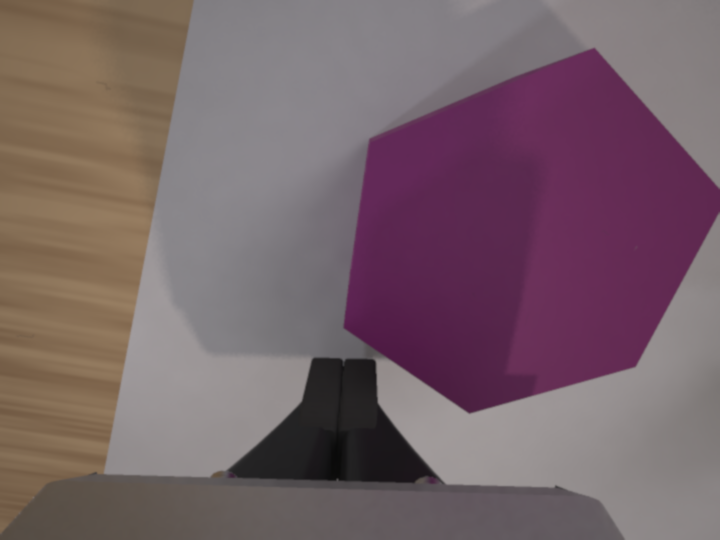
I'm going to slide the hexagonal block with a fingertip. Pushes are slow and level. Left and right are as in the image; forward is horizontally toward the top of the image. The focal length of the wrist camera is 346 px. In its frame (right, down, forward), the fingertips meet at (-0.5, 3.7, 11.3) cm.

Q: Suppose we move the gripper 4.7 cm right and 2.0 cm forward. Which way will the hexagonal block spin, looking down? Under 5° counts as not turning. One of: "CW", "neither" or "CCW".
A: CCW

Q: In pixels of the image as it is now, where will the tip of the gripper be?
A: (497, 331)

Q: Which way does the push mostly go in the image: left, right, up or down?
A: right
